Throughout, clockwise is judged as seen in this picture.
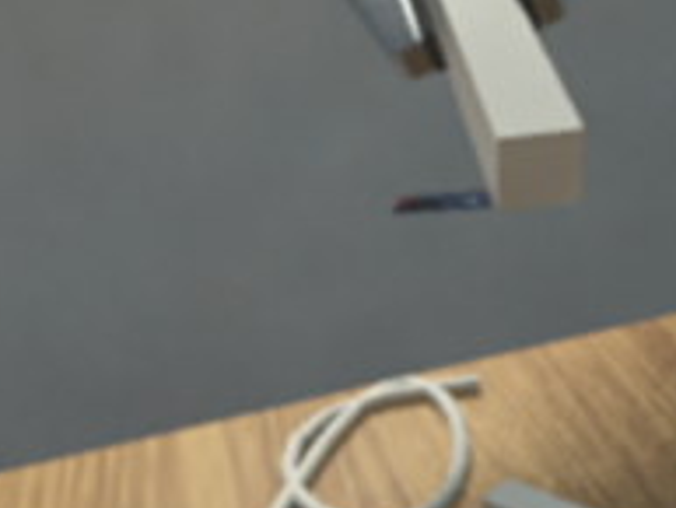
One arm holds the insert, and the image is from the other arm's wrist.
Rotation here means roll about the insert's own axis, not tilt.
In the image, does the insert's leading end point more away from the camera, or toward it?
toward

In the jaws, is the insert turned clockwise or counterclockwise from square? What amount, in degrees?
clockwise, 18°
